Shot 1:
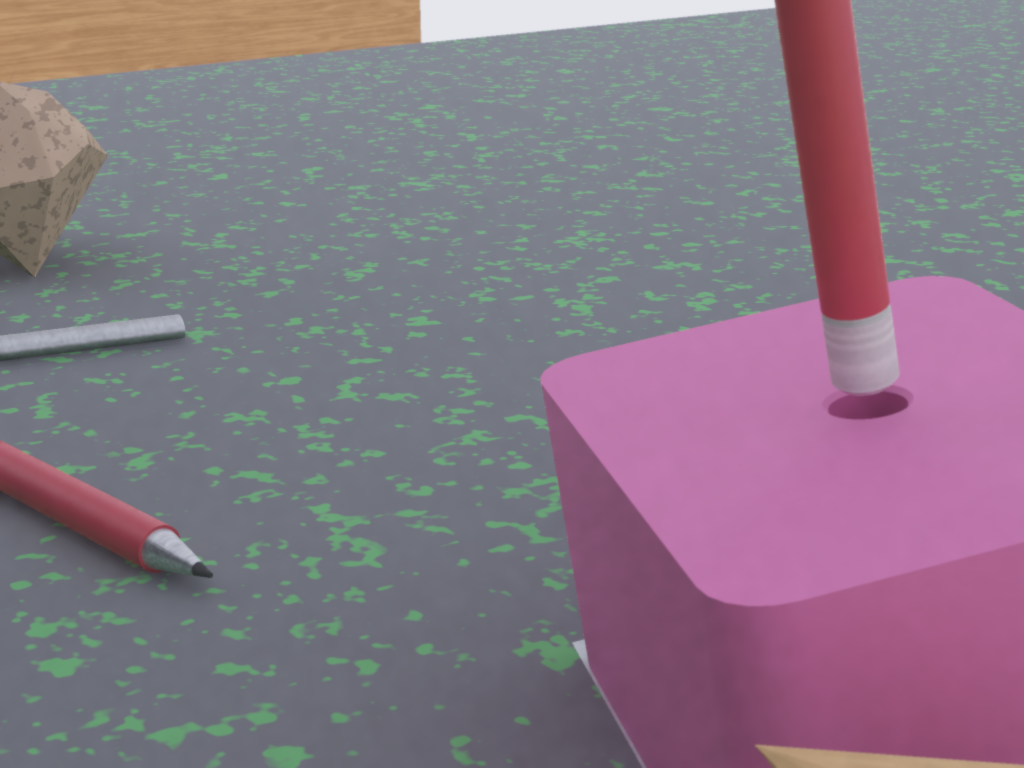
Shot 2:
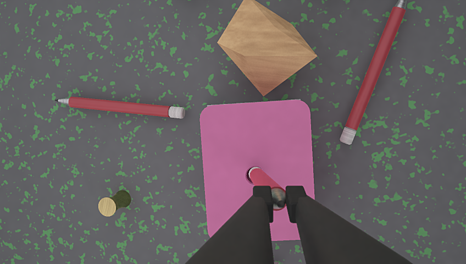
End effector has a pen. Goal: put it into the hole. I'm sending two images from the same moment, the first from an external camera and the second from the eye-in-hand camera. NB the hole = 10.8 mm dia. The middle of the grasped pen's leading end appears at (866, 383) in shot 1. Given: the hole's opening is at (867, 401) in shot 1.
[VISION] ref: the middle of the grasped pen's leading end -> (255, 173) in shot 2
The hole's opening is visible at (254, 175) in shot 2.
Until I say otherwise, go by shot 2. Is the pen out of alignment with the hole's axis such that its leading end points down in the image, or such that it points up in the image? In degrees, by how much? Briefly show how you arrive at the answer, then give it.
Leading end at (255, 173)
50 mm back along its center line: (263, 182)
If it were straight, that would be at (256, 191)
The difference has a component of 8.8 px up in the image
At about 1.95 px/mm, that's 8.8 / 1.95 = 4.5 mm
Its tail end leans asin(4.5 / 50) = 5° that way, so its leading end points down in the image
=> down, 5 degrees
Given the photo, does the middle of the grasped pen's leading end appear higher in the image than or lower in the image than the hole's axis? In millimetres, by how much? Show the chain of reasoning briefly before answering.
Leading end at (255, 173), hole at (254, 175)
Gap along the axis ≈ 3.4 mm
Pushed straight in, it lands at (255, 172)
Its miss has a component of 2.6 px up in the image
Scale that way ≈ 1.53 px/mm
Offset = 2.6 / 1.53 = 1.7 mm
=> higher, 1.7 mm
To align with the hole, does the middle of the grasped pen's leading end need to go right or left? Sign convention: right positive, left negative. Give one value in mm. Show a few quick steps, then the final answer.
Leading end at (255, 173), hole at (254, 175)
Gap along the axis ≈ 3.4 mm
Pushed straight in, it lands at (255, 172)
Its miss has a component of 0.8 px right
Scale that way ≈ 1.55 px/mm
Offset = 0.8 / 1.55 = 0.5 mm
=> -0.5
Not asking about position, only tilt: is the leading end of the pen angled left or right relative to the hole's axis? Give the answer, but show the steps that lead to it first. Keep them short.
Leading end at (255, 173)
50 mm back along its center line: (263, 182)
If it were straight, that would be at (256, 191)
The difference has a component of 6.7 px right
At about 1.98 px/mm, that's 6.7 / 1.98 = 3.4 mm
Its tail end leans asin(3.4 / 50) = 4° that way, so its leading end points left
=> left
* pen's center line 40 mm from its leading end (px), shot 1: (826, 100)
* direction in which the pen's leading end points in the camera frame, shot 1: [0.21, 0.87, 0.44]
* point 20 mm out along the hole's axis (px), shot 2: (255, 181)
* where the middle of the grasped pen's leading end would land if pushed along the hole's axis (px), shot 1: (868, 406)
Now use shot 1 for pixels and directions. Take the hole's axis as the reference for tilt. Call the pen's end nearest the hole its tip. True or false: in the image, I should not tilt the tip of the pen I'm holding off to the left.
False
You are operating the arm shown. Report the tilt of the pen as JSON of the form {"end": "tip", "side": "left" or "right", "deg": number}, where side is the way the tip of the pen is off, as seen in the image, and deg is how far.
{"end": "tip", "side": "right", "deg": 2}
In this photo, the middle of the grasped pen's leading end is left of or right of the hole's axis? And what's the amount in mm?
right, 0.1 mm
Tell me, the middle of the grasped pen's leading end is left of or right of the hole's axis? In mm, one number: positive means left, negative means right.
-0.1
